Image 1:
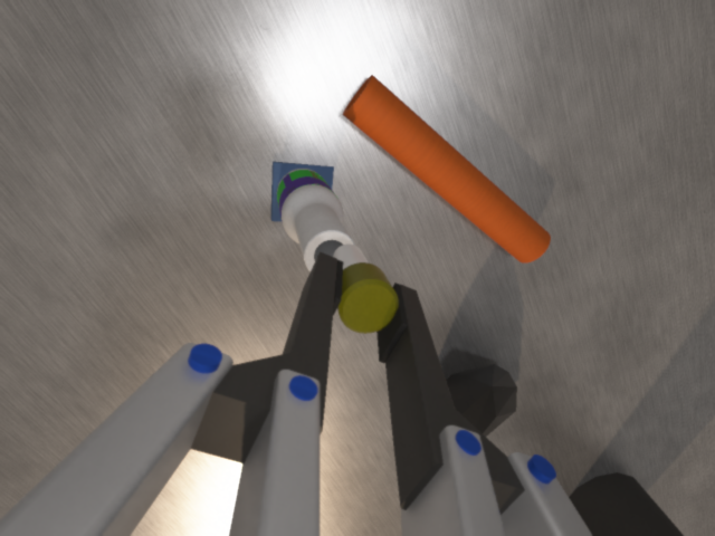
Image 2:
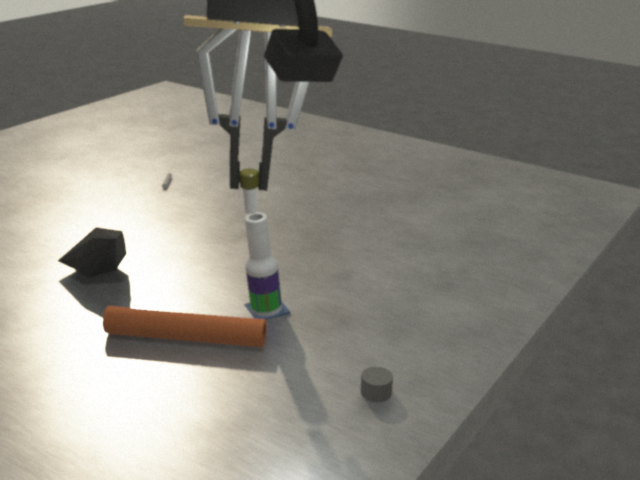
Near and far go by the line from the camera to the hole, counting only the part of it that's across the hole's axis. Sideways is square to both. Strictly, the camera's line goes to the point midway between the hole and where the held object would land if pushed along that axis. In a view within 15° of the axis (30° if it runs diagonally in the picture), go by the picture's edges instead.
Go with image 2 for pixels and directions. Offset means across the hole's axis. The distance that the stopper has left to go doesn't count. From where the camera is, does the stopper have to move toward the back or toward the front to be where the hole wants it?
back
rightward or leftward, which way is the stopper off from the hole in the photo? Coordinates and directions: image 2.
leftward
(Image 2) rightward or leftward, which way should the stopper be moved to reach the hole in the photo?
rightward
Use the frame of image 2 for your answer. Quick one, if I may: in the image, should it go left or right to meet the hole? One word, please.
right
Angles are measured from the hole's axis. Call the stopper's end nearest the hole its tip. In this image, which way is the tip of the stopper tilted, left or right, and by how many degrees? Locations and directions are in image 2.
Left, 3 degrees
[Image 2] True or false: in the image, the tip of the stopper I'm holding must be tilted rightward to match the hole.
True
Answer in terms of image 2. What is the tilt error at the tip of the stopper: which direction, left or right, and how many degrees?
Left, 3°
